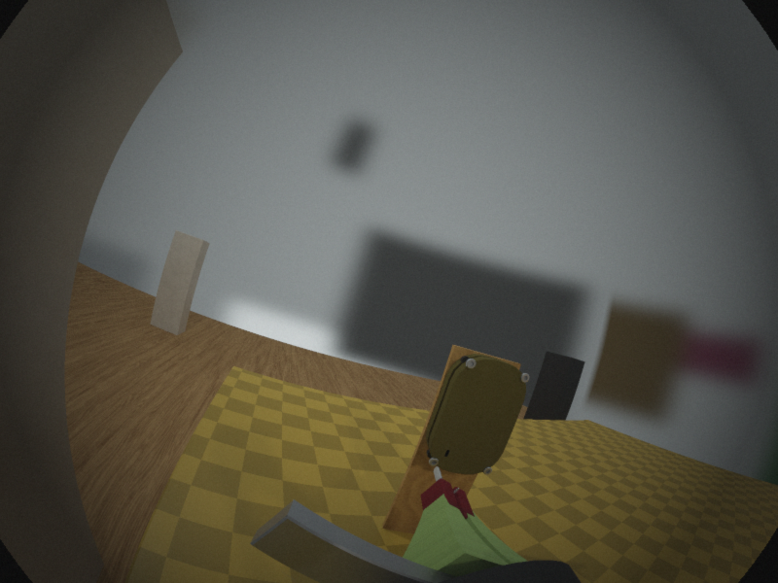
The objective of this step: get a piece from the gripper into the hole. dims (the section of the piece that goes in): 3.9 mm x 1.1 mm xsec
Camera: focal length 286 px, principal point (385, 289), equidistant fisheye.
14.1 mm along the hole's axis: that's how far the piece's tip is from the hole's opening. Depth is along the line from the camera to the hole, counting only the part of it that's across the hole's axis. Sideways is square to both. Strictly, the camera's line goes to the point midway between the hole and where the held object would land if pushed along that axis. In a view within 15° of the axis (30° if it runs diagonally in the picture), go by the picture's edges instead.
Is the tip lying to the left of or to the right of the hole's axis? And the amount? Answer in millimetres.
8.5 mm left

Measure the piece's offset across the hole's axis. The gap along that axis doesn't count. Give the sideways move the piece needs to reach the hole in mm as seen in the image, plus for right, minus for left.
+8.5 mm

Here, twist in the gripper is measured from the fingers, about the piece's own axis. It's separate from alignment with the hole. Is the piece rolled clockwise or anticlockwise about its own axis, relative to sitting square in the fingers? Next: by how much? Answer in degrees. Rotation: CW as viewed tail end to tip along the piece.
Can't tell exactly from this view: probably between 6 degrees clockwise and 36 degrees anticlockwise. I'd look again from closer, or from another side.

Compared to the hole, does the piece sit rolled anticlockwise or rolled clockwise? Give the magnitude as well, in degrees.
Unclear from this view: somewhere between 51 degrees clockwise and 9 degrees clockwise. I'd look again from closer, or from another side.

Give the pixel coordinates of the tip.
(435, 467)

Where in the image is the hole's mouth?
(447, 453)

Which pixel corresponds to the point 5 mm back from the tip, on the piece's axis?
(437, 472)

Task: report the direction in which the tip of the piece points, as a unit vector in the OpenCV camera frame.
[0.00, 0.00, 1.00]

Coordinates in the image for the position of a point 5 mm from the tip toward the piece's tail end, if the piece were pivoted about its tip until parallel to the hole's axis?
(437, 472)

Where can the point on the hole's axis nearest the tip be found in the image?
(452, 465)

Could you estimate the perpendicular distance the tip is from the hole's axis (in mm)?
8.9
